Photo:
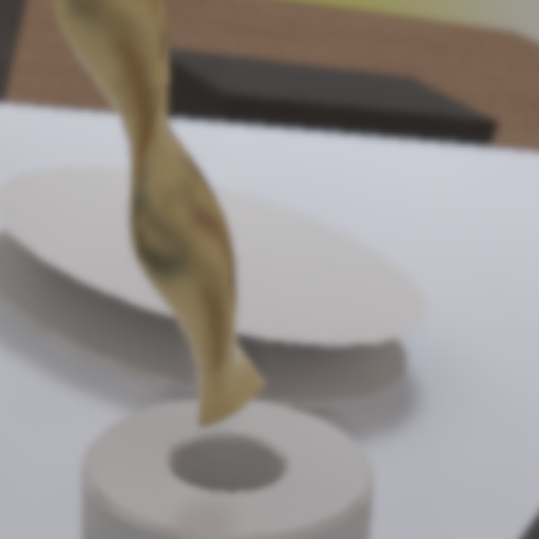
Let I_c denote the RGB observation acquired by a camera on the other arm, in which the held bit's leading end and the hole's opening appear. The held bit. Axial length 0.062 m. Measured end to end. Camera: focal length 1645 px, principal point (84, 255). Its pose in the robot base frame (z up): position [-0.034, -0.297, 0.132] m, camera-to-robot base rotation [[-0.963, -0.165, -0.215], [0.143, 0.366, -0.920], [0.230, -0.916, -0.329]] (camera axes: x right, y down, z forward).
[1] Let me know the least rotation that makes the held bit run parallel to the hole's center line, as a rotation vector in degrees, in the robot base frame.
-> [-3, -17, 1]
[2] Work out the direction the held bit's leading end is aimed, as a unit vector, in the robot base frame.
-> [-0.51, 0.04, -0.86]
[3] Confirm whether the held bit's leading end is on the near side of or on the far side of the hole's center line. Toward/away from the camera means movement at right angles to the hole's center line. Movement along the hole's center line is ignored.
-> Far side
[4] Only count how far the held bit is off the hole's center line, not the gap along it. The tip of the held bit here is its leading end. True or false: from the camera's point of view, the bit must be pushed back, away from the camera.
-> False
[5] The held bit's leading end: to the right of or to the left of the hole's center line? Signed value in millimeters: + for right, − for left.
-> 0
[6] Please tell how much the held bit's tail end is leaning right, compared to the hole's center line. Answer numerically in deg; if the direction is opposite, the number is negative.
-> -17
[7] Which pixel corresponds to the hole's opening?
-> (227, 461)
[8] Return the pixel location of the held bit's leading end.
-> (231, 402)
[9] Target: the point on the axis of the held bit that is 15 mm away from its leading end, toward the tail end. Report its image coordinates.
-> (162, 181)
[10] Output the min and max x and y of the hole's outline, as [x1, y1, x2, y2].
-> [169, 434, 285, 490]
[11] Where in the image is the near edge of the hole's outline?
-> (226, 490)
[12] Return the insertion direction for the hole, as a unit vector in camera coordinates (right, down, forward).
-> [0.00, 0.93, 0.37]
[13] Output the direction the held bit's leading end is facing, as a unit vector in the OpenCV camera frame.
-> [0.30, 0.89, 0.35]
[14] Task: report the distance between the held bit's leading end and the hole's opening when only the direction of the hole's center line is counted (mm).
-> 3 mm
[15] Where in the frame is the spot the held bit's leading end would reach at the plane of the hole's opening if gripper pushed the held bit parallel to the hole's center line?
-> (229, 450)
